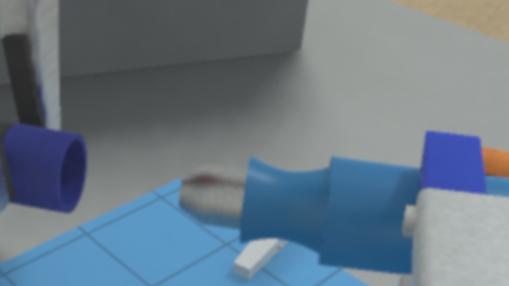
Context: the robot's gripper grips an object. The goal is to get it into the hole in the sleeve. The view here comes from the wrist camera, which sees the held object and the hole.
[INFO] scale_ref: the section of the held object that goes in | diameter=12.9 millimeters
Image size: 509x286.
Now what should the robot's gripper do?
Swing the object's back end 6° nearer to the camera, pivoting on its tip. Then push it straight in.
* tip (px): (182, 190)
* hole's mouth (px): (72, 173)
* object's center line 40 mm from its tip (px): (370, 216)
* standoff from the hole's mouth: 25 mm
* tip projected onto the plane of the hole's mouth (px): (72, 173)
